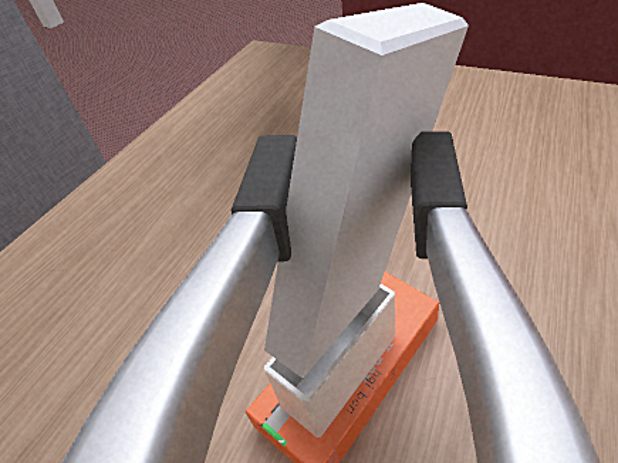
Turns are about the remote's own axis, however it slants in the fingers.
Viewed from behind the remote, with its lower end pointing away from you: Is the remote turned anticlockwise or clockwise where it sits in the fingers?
Clockwise
